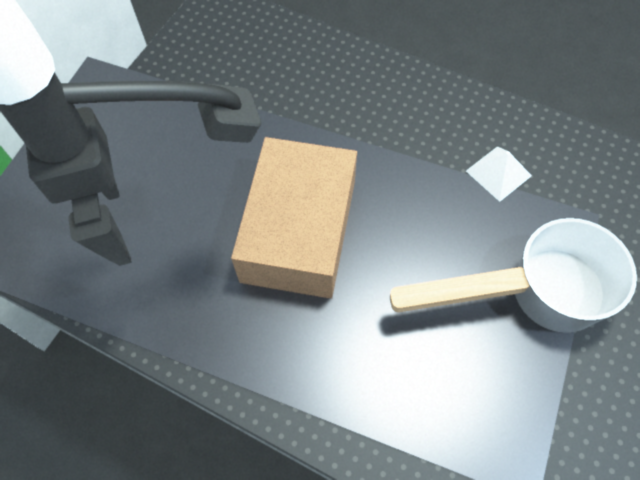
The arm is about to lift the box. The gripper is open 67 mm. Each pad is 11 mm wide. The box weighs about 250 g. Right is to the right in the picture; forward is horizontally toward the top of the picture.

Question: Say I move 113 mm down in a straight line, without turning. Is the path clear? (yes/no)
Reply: yes
